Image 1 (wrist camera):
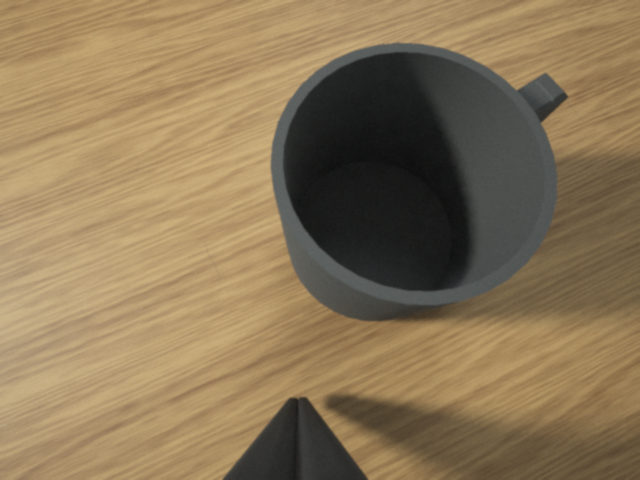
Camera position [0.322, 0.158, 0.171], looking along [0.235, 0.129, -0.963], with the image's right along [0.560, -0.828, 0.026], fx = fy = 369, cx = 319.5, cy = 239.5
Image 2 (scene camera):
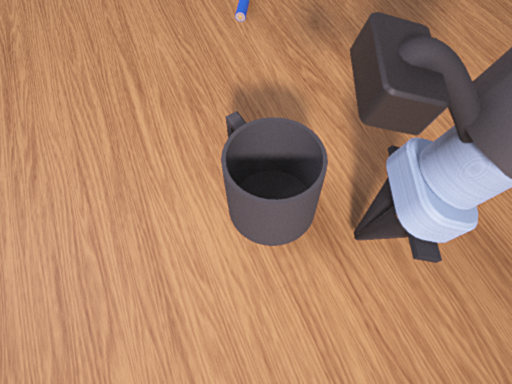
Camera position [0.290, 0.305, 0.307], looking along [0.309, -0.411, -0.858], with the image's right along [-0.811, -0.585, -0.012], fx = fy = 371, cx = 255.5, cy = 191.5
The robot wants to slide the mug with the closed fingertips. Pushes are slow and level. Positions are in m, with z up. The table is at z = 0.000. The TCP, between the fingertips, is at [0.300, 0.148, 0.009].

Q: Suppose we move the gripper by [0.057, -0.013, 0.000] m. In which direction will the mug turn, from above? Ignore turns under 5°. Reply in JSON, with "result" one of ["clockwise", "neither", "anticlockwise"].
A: {"result": "anticlockwise"}
